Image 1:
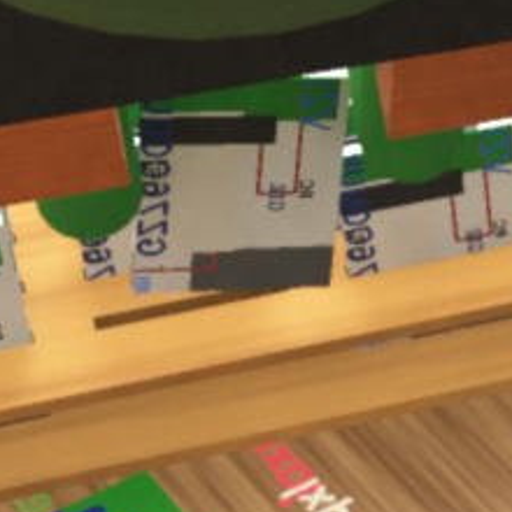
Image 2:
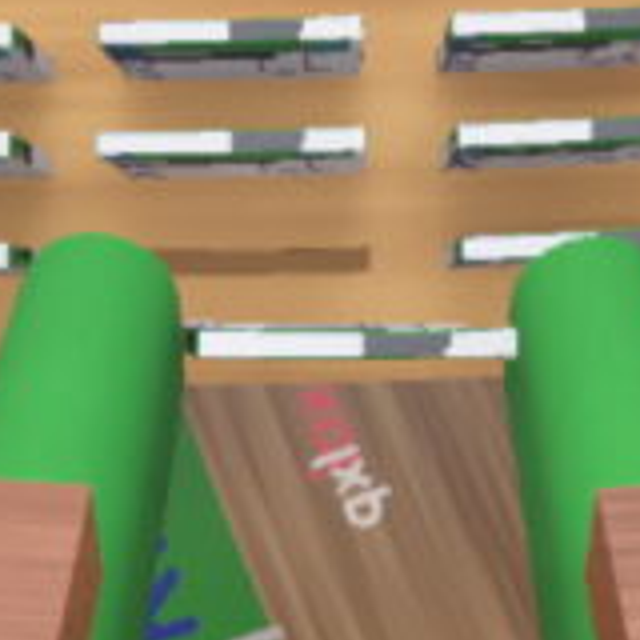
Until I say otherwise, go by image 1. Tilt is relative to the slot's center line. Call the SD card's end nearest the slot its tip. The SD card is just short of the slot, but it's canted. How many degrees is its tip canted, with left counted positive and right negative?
+11°
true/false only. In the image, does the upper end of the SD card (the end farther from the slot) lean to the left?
false
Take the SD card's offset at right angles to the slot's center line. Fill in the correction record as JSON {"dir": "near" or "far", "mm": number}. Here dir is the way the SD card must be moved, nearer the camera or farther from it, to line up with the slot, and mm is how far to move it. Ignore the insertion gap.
{"dir": "far", "mm": 7.1}
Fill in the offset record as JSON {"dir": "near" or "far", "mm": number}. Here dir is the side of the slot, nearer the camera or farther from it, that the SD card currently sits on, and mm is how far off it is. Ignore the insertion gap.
{"dir": "near", "mm": 7.1}
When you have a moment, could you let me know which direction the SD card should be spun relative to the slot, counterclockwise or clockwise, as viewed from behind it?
Counterclockwise
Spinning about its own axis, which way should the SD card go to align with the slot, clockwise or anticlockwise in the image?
It should go anticlockwise.
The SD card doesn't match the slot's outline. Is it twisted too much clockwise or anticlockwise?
clockwise
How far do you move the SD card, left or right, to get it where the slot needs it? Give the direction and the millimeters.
5.1 mm left
